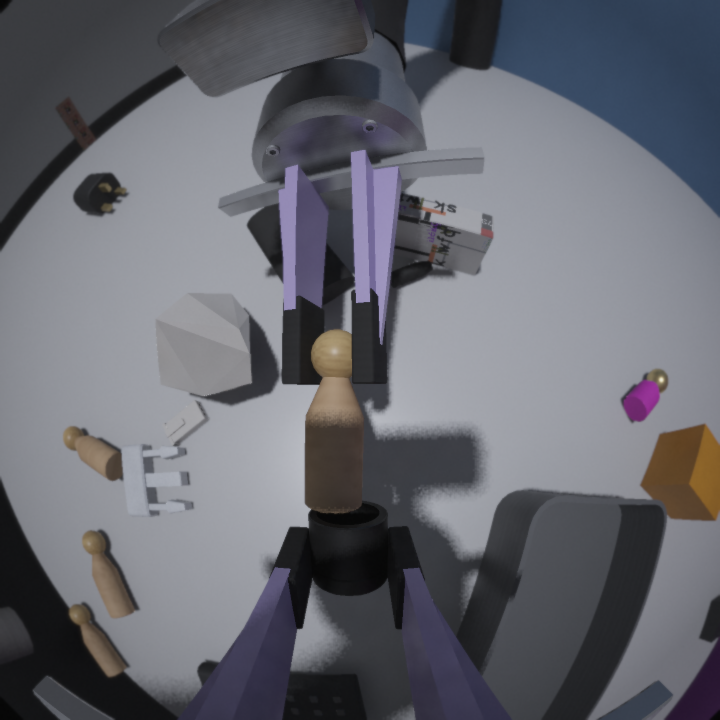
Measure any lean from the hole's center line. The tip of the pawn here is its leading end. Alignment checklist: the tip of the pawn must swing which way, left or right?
right
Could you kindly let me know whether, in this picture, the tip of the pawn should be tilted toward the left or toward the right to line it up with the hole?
The tip should be tilted toward the right.
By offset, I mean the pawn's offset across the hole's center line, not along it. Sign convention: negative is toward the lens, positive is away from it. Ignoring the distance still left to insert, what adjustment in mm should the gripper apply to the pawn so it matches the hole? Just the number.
-6.2
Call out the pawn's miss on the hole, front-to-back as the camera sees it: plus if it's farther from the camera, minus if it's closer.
+6.2 mm
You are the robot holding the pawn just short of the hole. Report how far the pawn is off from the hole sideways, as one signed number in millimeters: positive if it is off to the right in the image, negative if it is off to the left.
-4.5 mm
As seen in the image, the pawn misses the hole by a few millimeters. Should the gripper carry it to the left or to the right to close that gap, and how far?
To the right, 4.5 mm
